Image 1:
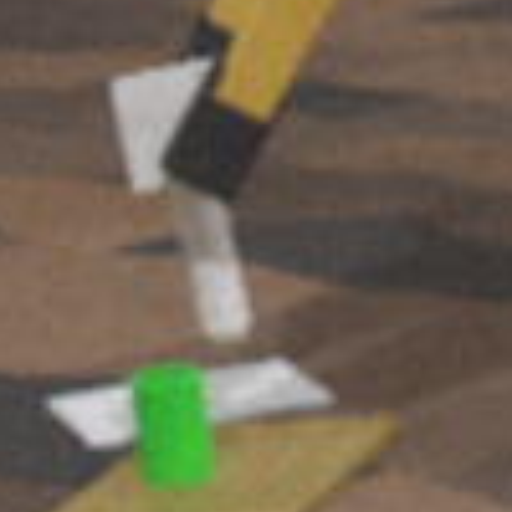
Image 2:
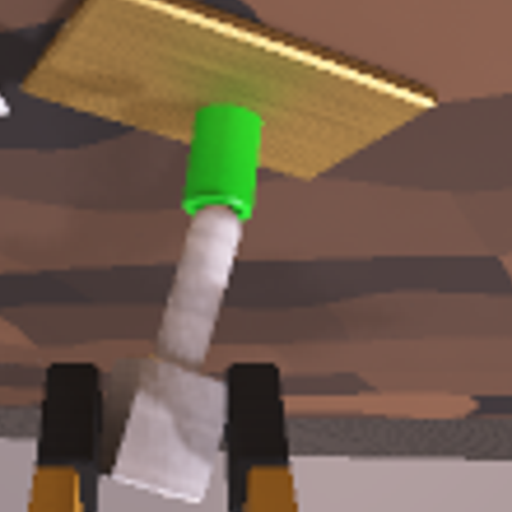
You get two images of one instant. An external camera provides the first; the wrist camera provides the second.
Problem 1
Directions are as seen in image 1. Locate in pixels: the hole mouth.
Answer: [164, 374]

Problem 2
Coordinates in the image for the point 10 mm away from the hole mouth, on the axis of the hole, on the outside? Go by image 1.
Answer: [157, 315]

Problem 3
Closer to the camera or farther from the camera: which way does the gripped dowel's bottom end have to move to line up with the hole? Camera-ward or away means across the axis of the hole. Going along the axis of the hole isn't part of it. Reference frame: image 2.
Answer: farther

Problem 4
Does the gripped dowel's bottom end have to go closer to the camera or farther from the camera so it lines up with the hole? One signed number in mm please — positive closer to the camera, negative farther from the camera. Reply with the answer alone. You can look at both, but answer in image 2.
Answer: -11.2

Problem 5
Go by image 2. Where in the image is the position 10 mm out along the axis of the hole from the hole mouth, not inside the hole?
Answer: [209, 265]

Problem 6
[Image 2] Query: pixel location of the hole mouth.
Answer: [217, 210]

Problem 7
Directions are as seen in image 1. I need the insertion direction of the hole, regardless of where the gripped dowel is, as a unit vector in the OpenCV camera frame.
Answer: [0.13, 0.97, 0.20]

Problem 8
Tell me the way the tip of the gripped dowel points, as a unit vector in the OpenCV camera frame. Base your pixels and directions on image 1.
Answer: [0.22, 0.97, 0.05]

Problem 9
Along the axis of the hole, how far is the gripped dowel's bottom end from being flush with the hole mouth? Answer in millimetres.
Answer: 3.4 mm

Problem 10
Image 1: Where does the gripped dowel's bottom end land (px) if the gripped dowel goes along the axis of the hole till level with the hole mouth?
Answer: [232, 366]

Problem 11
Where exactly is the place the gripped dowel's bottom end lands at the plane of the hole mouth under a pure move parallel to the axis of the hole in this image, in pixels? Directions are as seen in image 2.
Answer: [224, 186]

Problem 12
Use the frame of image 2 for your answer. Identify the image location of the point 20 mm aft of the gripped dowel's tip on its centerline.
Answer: [188, 323]

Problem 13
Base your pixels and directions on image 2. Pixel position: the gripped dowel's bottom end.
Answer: [222, 206]

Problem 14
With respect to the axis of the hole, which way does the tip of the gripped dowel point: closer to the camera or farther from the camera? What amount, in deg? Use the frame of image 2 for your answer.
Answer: 5 degrees closer

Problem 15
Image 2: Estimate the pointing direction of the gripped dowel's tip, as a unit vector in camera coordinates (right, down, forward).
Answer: [0.28, -0.92, 0.27]

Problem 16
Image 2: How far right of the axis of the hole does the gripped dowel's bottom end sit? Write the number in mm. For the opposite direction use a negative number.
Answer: 0.7

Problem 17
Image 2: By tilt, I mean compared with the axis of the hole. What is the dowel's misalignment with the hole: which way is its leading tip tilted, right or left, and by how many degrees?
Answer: Right, 8 degrees

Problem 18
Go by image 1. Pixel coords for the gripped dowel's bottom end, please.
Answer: [229, 346]

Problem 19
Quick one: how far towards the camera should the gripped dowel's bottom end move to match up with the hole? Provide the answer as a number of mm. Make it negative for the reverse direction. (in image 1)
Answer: -0.3
